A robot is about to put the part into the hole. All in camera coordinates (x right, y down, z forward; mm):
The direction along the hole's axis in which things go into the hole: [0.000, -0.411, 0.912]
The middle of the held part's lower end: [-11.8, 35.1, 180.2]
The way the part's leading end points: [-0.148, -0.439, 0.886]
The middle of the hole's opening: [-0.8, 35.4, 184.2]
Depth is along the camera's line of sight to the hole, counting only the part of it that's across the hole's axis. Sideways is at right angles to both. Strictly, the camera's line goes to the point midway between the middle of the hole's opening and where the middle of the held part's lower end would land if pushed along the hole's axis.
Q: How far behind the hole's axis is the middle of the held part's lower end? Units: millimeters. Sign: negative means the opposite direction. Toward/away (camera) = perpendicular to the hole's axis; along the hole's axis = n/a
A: -1
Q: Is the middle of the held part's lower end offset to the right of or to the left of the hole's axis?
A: Left
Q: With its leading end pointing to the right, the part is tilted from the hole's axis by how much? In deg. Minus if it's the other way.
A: -9
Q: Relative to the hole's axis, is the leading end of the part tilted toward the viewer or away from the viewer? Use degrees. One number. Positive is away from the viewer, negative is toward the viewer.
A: -2
